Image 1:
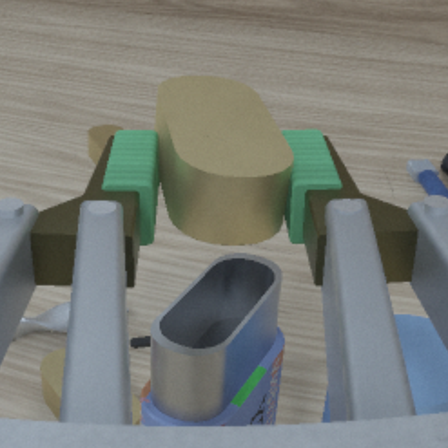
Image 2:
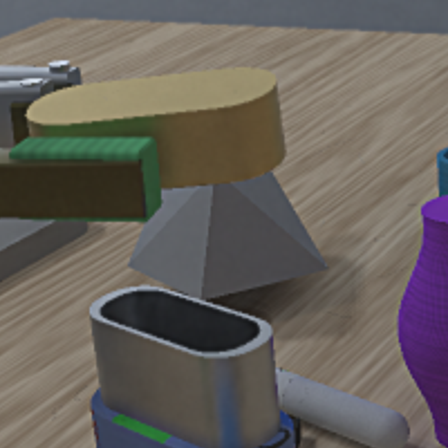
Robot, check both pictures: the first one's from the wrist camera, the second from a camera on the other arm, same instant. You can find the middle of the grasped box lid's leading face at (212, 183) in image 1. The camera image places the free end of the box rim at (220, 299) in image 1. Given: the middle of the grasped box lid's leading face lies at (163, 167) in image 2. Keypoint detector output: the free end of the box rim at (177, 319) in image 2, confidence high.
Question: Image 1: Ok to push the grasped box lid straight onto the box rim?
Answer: No. Tilt the grasped box lid's top 4° left, pivoting on its leading end. Roll it 38° clockwise, as seen from its top. Shift the grasped box lid 2.7 mm right. Then slide it straight on.
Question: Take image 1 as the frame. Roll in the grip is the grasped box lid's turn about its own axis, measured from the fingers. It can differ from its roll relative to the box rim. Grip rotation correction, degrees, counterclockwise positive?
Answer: -9°
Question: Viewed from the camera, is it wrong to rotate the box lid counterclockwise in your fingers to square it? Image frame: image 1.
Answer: Yes
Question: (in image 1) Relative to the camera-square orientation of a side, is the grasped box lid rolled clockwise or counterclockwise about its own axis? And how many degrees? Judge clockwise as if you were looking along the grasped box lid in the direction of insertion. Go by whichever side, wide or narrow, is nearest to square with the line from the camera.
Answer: Counterclockwise, 14°
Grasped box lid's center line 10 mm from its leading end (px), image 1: (218, 139)
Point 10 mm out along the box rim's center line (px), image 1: (222, 262)
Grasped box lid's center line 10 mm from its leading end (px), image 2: (154, 117)
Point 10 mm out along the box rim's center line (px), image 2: (171, 271)
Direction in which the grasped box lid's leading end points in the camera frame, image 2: [0.14, 0.93, 0.35]
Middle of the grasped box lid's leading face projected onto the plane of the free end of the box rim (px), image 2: (180, 313)
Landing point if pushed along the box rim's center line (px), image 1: (207, 300)
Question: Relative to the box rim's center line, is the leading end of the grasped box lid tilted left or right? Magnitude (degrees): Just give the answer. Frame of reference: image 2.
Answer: Right, 3°
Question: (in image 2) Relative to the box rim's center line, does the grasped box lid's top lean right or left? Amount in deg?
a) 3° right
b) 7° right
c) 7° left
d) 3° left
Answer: d
